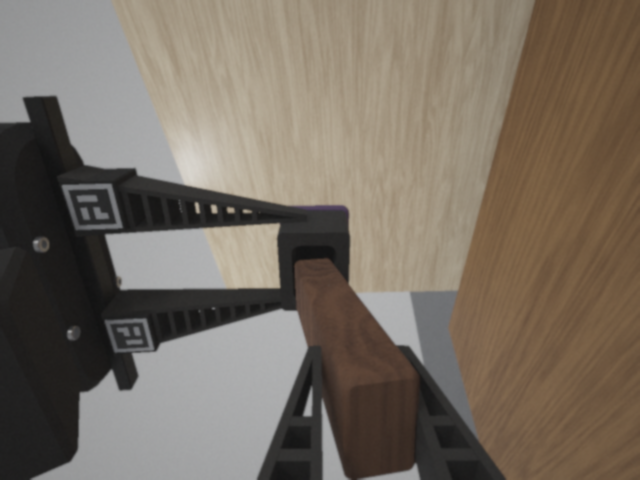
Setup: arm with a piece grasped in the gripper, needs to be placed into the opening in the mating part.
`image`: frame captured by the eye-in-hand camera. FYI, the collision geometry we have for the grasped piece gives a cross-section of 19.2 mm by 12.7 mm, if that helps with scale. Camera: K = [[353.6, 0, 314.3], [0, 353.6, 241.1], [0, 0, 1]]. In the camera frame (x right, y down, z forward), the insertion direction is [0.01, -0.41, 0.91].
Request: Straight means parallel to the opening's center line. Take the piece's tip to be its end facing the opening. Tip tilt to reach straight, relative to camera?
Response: 12° toward the camera.
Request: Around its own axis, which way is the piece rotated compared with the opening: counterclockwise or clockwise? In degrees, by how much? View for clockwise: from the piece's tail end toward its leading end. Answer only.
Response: 0 degrees
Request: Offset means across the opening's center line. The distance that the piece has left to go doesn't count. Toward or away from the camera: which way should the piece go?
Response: Toward the camera
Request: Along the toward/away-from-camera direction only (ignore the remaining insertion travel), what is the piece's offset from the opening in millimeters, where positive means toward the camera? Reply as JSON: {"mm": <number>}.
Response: {"mm": -2.9}
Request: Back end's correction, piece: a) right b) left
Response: b
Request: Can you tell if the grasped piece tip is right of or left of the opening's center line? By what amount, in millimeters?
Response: 0.1 mm left
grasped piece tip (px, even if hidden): (313, 285)
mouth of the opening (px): (314, 273)
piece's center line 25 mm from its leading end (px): (328, 315)
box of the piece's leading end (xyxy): [296, 260, 329, 310]
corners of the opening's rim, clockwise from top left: (290, 245), (336, 245), (335, 299), (293, 300)
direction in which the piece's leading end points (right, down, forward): [-0.16, -0.22, 0.96]
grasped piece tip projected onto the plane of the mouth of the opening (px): (313, 281)
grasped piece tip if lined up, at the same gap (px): (314, 278)
